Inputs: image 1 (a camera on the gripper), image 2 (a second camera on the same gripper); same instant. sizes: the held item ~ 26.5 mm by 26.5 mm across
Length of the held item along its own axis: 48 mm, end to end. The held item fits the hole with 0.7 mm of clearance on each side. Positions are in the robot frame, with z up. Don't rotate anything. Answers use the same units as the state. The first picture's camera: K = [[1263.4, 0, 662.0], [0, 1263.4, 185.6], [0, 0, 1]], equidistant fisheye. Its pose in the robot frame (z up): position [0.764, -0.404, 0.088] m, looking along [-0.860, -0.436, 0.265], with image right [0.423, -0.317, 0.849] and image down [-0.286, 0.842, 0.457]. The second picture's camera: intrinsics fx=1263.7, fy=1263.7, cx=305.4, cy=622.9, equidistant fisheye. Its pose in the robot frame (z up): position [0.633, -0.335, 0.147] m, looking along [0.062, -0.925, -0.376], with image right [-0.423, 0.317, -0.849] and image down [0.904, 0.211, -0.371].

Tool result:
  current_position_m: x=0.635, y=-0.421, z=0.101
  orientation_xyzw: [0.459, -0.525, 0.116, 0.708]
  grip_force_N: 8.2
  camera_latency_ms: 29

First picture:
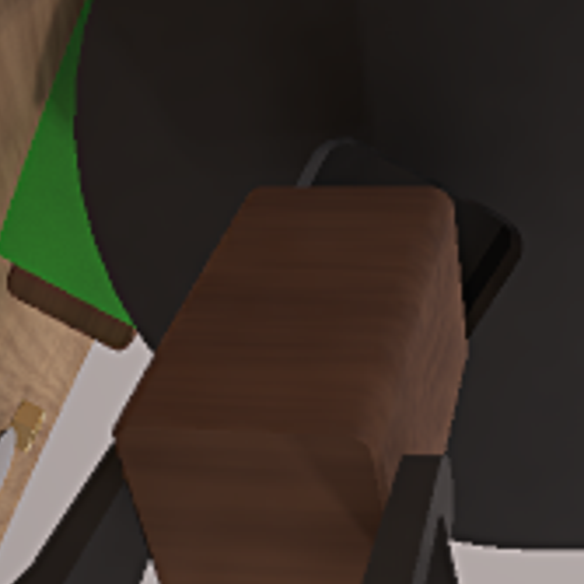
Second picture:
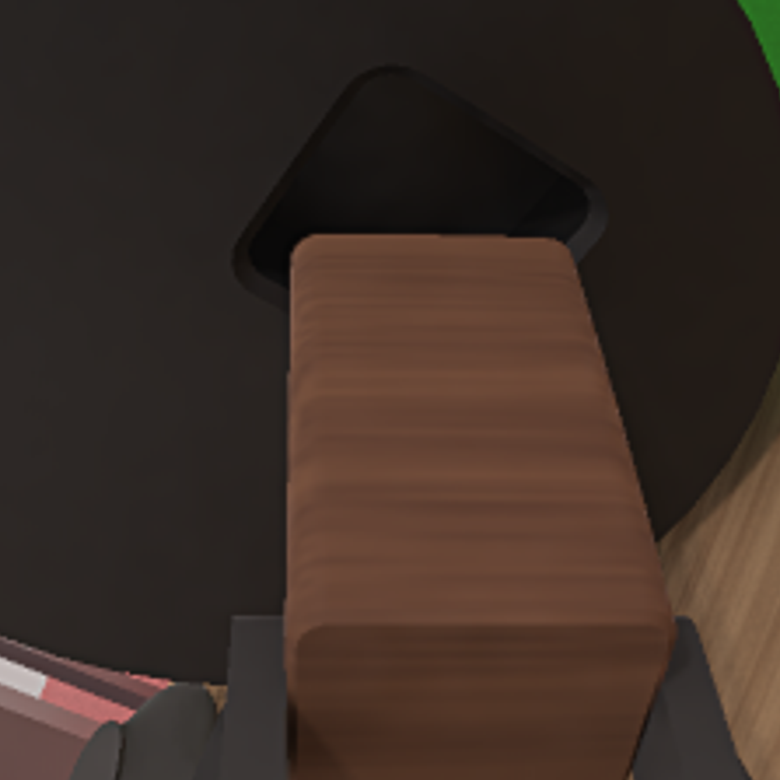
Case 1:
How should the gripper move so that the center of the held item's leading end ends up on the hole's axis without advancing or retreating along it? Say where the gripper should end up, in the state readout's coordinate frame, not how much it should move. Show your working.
Now at x=0.635, y=-0.421, z=0.101
Move by x=-0.003, y=0.003, z=0.003
x: 0.635 - 0.003 = 0.632
y: -0.421 + 0.003 = -0.418
z: 0.101 + 0.003 = 0.104
Final answer: x=0.632, y=-0.418, z=0.104

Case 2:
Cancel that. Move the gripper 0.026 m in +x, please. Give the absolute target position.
x=0.661, y=-0.421, z=0.101
